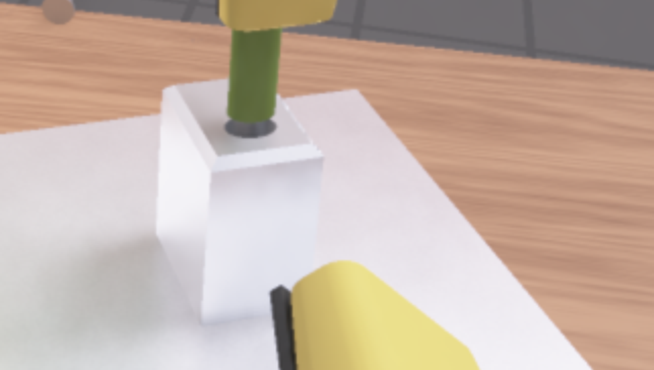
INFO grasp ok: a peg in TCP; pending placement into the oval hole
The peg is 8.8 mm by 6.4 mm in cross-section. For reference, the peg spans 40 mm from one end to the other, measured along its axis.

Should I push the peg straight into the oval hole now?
Yes. It's lined up and straight, so guide it straight in.

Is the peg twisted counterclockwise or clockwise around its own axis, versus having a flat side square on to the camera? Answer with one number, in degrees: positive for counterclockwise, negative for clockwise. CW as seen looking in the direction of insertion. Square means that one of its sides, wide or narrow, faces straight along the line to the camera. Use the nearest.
23
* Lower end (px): [250, 112]
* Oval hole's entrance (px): [250, 126]
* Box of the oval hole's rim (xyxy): [224, 115, 276, 138]

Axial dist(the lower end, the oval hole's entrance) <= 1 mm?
No
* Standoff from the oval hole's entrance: 2.7 mm
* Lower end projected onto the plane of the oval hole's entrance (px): [249, 125]
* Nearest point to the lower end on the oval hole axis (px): [251, 113]
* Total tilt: 0°
